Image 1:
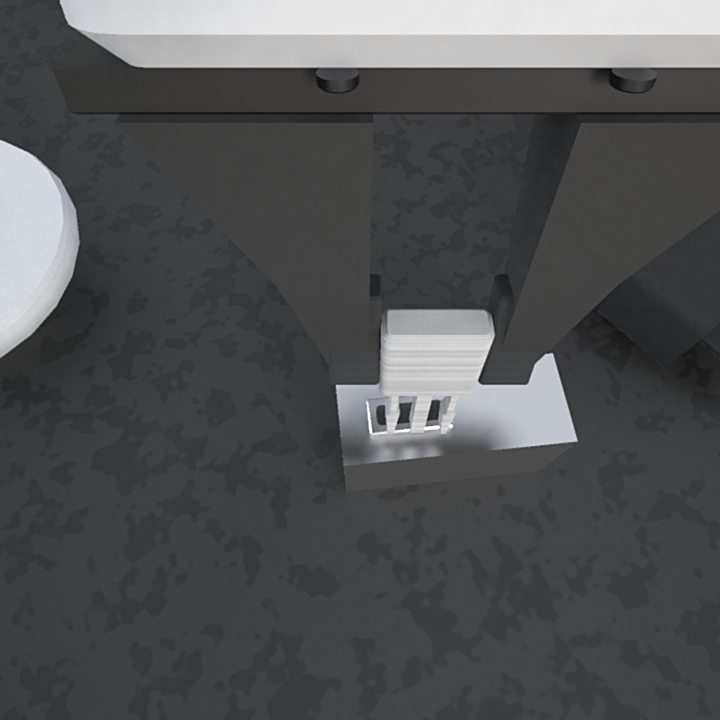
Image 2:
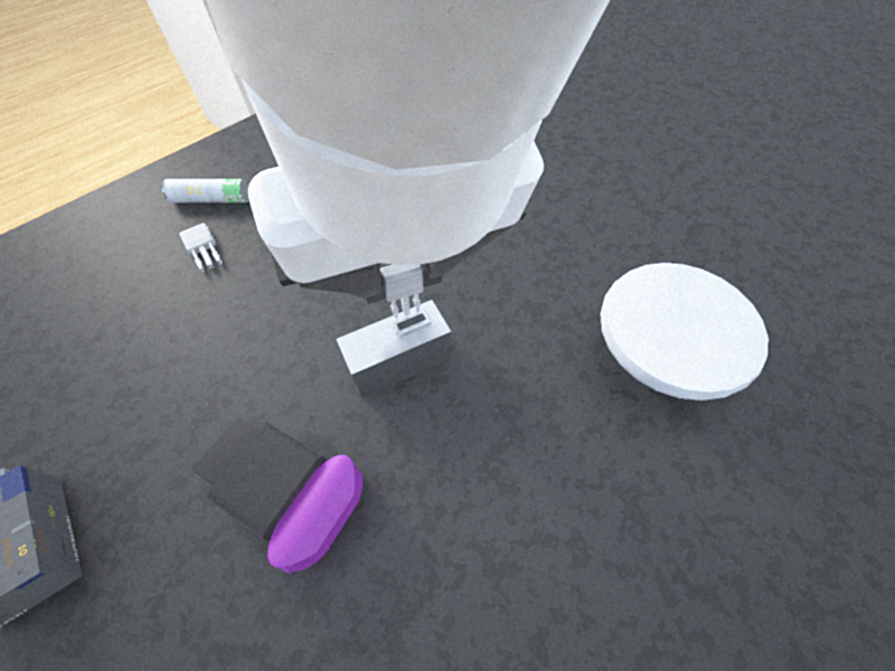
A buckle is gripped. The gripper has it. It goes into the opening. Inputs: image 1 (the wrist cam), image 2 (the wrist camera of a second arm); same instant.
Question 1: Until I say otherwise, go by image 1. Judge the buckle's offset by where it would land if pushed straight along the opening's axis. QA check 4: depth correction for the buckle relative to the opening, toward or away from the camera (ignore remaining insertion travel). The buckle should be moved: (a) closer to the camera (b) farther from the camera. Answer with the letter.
b
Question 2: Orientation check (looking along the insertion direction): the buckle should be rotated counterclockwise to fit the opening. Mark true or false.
True
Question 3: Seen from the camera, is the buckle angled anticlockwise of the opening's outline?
No
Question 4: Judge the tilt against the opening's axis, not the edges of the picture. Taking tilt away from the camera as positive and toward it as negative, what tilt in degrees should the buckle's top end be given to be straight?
-6°
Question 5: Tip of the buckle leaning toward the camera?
Yes
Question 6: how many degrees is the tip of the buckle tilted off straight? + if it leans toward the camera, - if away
+6°
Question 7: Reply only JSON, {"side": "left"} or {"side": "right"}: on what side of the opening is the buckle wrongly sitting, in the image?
{"side": "right"}
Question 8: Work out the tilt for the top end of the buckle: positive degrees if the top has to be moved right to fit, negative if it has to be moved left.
+2°
